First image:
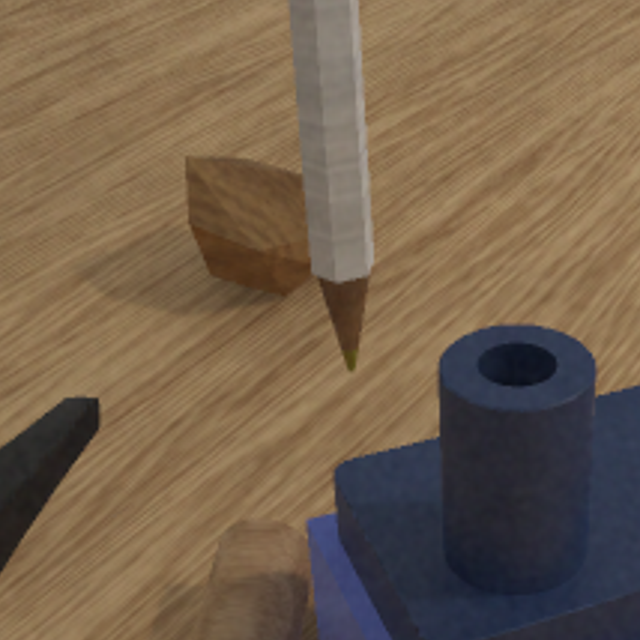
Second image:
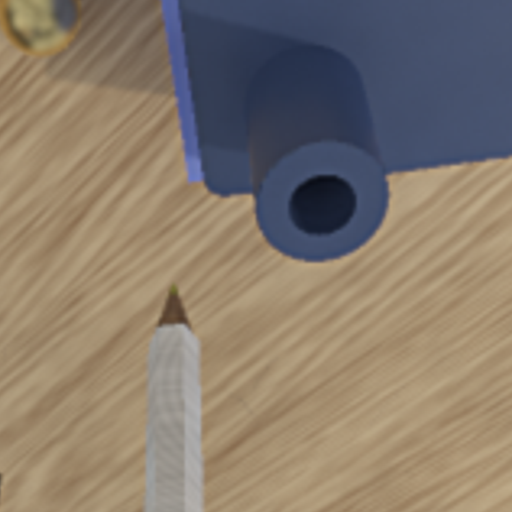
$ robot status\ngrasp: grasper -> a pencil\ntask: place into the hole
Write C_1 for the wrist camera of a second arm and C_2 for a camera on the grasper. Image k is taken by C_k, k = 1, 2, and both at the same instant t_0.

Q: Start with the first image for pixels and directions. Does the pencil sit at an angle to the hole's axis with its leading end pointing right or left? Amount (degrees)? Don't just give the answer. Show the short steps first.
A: Leading end at [351, 371]
50 mm back along its center line: [327, 58]
If it were straight, that would be at [331, 58]
The difference has a component of 4.2 px left
At about 7.45 px/mm, that's 4.2 / 7.45 = 0.6 mm
Its back end leans asin(0.6 / 50) = 1° that way, so its leading end points right
Answer: Right, 1 deg

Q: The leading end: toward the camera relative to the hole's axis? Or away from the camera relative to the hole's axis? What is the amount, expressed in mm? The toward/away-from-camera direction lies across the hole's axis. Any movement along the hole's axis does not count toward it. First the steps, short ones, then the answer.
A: The first image: leading end at [351, 371], hole at [517, 364]
The second image: leading end at [173, 285], hole at [322, 205]
Let g be the gap along the axis, d the offset away from the first image's camera, and s the offset to the right in the first image
s ≈ -26.2 mm
In the first image it looks -1.3 mm out along the axis: 0.84 g + 0.55 d + 0.04 s = -1.3
In the second image it looks 8.3 mm out along the axis: 0.53 g - 0.76 d + 0.38 s = 8.3
Solving: g = 10.6 mm, d = -16.6 mm
Answer: Toward, 16.6 mm

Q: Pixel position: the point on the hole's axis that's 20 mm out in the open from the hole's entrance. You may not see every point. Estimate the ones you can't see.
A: [518, 258]

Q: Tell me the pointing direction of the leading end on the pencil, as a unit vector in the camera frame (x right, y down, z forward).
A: [0.03, 0.87, 0.49]

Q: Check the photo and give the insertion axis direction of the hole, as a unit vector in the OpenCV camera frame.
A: [0.02, 0.87, 0.48]

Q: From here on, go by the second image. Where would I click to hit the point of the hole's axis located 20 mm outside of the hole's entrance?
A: [332, 265]

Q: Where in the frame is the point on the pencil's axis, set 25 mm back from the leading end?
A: [173, 367]

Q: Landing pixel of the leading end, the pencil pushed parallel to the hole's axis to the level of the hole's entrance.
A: [173, 254]

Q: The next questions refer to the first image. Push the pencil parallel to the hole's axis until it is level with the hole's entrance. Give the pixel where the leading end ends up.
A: [355, 428]

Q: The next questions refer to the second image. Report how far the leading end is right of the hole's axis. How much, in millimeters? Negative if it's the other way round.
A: -30.2

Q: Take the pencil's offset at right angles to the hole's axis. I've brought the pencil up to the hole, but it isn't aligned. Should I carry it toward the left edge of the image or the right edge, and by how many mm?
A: The right edge, 30.2 mm
